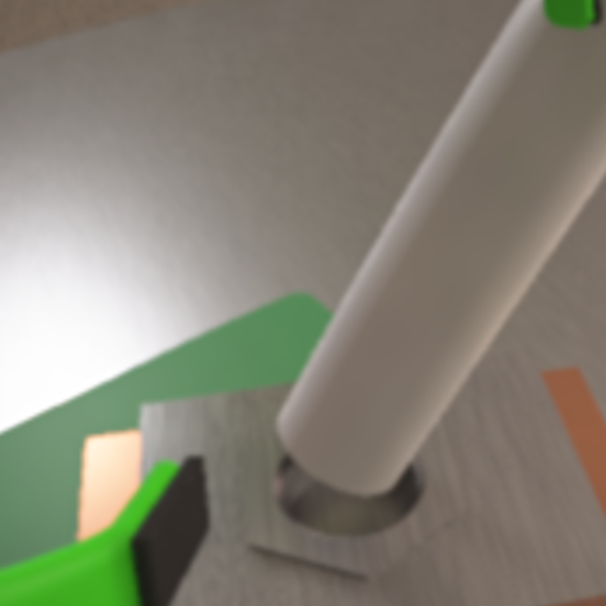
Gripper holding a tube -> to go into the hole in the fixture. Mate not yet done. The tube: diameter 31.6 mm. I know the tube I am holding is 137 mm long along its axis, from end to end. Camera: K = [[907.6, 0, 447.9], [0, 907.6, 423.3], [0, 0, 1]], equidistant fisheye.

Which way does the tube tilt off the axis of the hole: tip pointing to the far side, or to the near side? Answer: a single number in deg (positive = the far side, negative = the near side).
-5

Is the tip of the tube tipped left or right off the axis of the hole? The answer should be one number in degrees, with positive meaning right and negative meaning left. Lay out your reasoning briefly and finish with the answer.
Tip at (339, 446)
50 mm back along its center line: (443, 277)
If it were straight, that would be at (319, 270)
The difference has a component of 124.9 px right
At about 4.85 px/mm, that's 124.9 / 4.85 = 25.8 mm
Its tail end leans asin(25.8 / 50) = 31° that way, so its tip points left
Answer: -31

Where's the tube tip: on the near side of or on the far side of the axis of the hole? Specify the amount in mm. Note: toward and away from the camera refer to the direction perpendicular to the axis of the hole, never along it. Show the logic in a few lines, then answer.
Tip at (339, 446), hole at (349, 479)
Gap along the axis ≈ 10.0 mm
Pushed straight in, it lands at (342, 475)
Its miss has a component of 5.0 px to the far side
Scale that way ≈ 2.98 px/mm
Offset = 5.0 / 2.98 = 1.7 mm
Answer: Far side, 1.7 mm

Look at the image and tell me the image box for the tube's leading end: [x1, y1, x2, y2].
[278, 401, 397, 494]

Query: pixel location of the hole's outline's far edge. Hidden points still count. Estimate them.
(343, 432)

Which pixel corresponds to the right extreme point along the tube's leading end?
(397, 465)

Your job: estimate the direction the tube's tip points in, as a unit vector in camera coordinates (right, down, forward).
[-0.50, 0.72, 0.48]

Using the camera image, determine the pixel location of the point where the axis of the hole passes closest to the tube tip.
(345, 450)
